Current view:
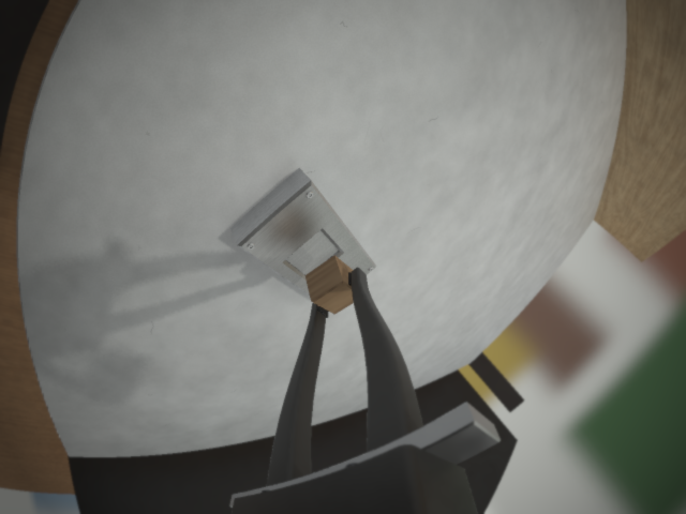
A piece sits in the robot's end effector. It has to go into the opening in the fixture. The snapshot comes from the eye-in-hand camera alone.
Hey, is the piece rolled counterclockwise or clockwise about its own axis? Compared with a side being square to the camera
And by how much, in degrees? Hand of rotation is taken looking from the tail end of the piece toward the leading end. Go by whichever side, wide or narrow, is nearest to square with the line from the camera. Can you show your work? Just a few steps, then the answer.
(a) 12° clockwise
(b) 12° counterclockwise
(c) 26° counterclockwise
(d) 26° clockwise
Across its leading end, its midline runs from (317, 281) to (343, 263)
Square to the camera, that would run from (314, 277) to (346, 267)
So it's rolled about 26° counterclockwise
Final answer: c

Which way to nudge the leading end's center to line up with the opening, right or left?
Left

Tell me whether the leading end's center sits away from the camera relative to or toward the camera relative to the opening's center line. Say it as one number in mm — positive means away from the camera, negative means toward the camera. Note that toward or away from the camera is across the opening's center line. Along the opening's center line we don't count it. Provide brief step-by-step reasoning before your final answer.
Leading end at (330, 272), opening at (315, 257)
Gap along the axis ≈ 20.0 mm
Pushed straight in, it lands at (316, 252)
Its miss has a component of 3.7 px toward the camera
Scale that way ≈ 0.99 px/mm
Offset = 3.7 / 0.99 = 3.7 mm
Final answer: -3.7

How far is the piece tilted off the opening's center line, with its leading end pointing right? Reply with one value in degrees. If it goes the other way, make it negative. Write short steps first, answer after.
Leading end at (330, 272)
20 mm back along its center line: (338, 298)
If it were straight, that would be at (346, 295)
The difference has a component of 8.7 px left
At about 1.76 px/mm, that's 8.7 / 1.76 = 4.9 mm
Its tail end leans asin(4.9 / 20) = 14° that way, so its leading end points right
Final answer: +14

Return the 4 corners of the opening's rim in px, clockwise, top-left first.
(286, 262), (321, 231), (341, 253), (309, 279)

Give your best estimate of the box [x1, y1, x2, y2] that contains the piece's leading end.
[306, 255, 352, 287]

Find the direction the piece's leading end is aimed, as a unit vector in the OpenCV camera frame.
[-0.28, -0.70, 0.65]

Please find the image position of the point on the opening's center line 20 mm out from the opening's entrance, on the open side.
(329, 277)

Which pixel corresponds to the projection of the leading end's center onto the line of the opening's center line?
(329, 277)

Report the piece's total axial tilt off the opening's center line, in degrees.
15
